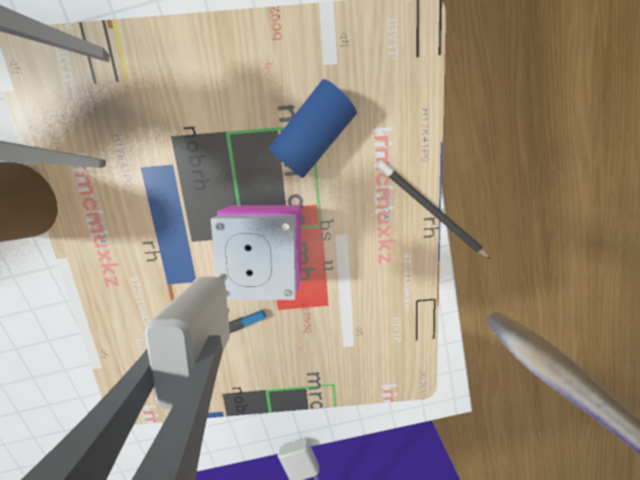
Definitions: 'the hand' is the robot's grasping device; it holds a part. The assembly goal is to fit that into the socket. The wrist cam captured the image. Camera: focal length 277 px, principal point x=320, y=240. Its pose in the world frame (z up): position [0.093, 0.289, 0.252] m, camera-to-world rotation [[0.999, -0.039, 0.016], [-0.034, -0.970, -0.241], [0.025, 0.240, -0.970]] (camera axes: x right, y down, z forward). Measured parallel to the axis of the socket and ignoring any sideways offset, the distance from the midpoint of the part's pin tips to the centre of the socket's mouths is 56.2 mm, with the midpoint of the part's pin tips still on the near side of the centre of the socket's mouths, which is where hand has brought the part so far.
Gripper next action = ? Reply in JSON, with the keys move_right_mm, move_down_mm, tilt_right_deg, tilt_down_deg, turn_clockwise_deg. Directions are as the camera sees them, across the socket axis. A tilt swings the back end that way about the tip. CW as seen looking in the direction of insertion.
{"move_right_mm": 0.0, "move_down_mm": 0.0, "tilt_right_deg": 0, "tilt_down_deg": 0, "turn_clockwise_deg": 0}

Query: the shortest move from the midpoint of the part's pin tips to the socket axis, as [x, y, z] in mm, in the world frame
[0.0, 0.0, 0.0]

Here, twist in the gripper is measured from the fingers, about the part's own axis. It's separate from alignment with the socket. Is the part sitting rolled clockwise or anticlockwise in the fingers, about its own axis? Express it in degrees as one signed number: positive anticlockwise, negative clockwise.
0

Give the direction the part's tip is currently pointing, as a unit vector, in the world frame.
[0.00, 0.00, -1.00]

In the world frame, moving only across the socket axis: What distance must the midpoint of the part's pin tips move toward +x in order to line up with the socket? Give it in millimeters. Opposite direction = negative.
0

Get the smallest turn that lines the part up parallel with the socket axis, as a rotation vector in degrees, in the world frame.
[0, 0, 0]
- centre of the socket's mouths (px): x=248, y=260
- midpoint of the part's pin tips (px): x=225, y=293
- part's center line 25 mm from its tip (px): x=207, y=317
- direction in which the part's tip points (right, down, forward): [-0.02, -0.24, 0.97]
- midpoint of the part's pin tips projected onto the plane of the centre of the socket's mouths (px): x=248, y=260
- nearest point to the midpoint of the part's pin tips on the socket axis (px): x=225, y=293
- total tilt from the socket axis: 0°
